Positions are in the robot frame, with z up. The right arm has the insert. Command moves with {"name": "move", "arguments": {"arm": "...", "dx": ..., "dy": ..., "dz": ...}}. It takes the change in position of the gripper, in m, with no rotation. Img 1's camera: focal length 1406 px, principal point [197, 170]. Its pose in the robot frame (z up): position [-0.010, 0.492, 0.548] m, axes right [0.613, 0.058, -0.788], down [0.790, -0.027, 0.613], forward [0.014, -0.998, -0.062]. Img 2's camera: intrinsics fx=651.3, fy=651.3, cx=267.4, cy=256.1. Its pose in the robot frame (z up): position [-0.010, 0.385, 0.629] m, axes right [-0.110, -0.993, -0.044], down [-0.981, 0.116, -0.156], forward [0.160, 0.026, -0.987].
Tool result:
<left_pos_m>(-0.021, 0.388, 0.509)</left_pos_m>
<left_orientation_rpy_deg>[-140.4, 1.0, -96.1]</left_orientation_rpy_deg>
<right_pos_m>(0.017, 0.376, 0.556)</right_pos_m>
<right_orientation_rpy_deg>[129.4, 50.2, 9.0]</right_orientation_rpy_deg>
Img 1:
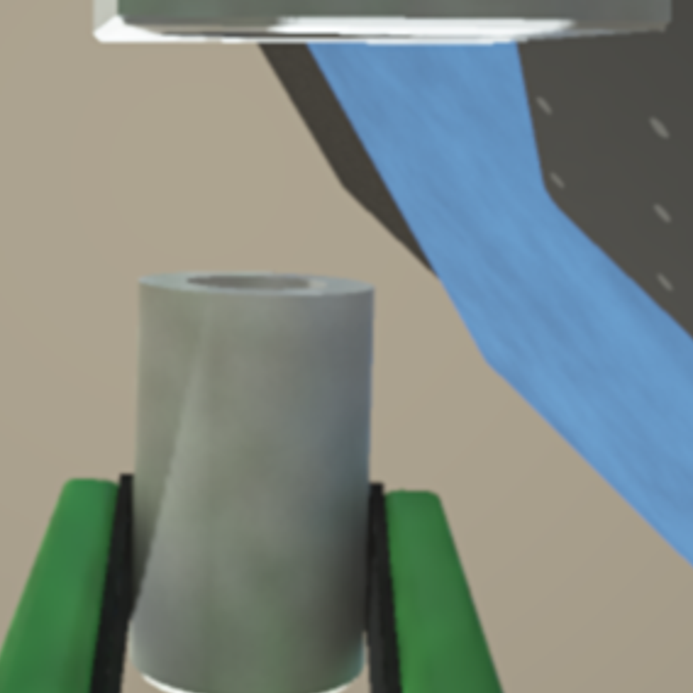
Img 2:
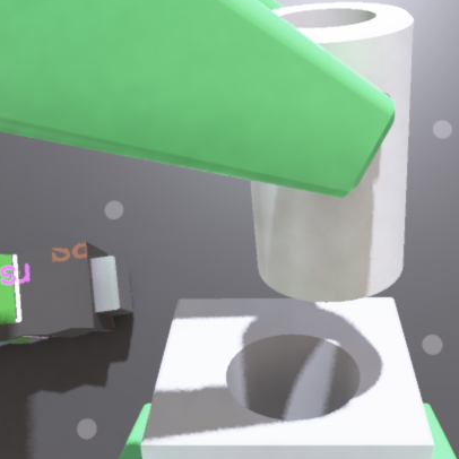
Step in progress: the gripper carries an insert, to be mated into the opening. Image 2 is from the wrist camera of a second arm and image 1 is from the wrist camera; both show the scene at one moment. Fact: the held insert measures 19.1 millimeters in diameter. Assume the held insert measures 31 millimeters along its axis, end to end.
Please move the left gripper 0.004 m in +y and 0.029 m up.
{"name": "move", "arguments": {"arm": "left", "dx": 0.000, "dy": 0.004, "dz": 0.029}}
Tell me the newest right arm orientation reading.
[129.4, 50.2, 9.0]
